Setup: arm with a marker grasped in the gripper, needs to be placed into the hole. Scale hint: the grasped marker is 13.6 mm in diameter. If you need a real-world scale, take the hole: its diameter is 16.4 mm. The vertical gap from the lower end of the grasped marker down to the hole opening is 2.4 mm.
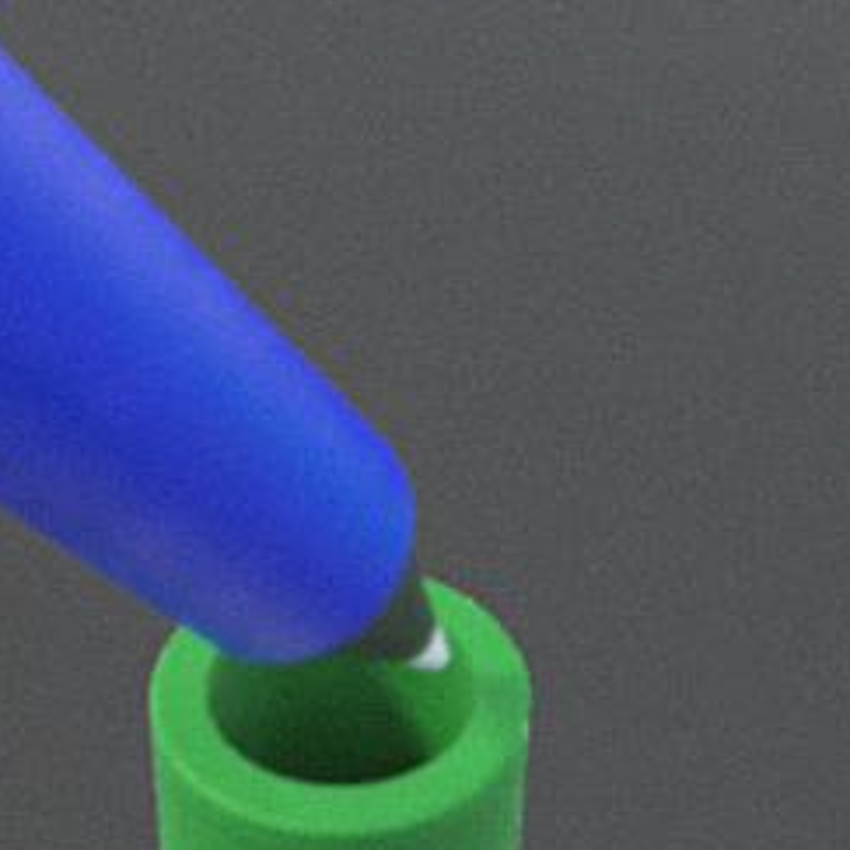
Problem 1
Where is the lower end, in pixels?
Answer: [436, 656]
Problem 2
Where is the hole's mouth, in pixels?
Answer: [341, 686]
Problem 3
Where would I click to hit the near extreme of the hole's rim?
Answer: [337, 787]
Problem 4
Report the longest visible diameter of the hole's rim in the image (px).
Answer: 272
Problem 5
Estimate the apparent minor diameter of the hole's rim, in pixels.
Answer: 192
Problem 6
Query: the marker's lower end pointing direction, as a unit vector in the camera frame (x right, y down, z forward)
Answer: [0.28, 0.34, 0.90]
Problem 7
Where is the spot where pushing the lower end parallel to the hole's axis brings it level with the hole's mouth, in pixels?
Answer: [435, 685]
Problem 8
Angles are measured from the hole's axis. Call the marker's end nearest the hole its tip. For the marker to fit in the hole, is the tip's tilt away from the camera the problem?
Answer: Yes
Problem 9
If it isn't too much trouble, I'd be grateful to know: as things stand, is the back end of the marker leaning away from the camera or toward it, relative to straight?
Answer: Toward
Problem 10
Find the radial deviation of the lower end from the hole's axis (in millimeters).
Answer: 6
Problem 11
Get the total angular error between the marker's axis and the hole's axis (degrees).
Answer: 35
